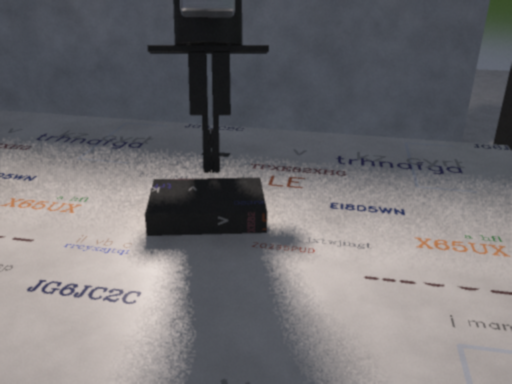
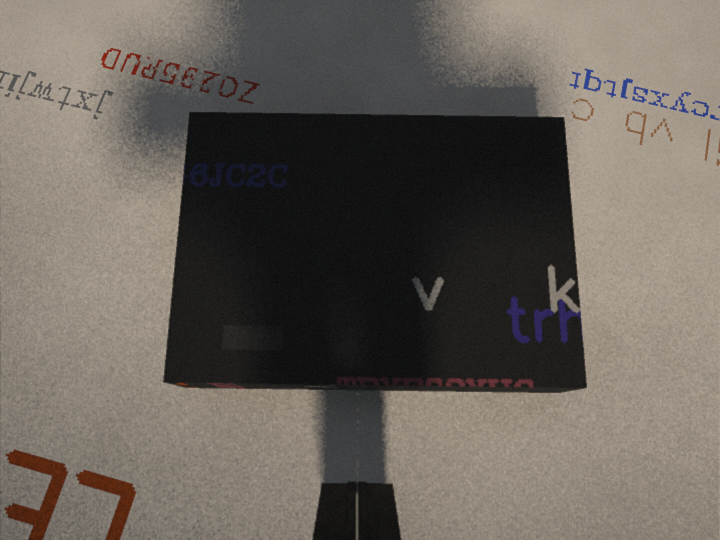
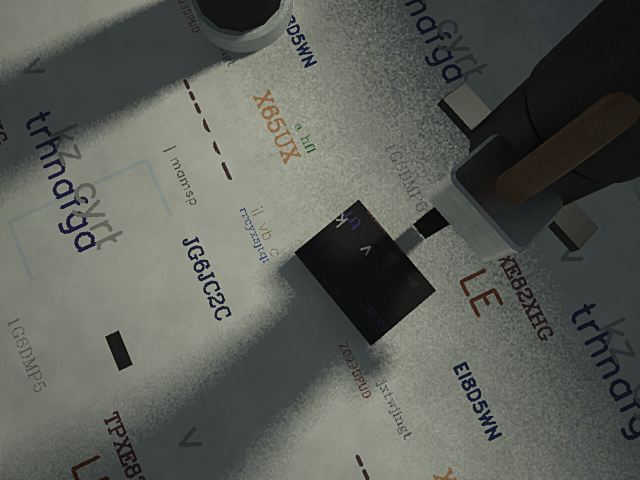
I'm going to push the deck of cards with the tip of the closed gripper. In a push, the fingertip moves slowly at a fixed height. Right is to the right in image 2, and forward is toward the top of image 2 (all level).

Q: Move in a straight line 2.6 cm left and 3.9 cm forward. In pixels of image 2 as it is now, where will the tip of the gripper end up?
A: (250, 340)

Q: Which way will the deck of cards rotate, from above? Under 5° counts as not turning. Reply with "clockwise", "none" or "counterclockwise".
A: clockwise

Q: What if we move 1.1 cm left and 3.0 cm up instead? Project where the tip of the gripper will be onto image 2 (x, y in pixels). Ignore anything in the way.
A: (291, 539)

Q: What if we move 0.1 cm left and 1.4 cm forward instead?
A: (350, 448)

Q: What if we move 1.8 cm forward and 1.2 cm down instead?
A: (357, 433)
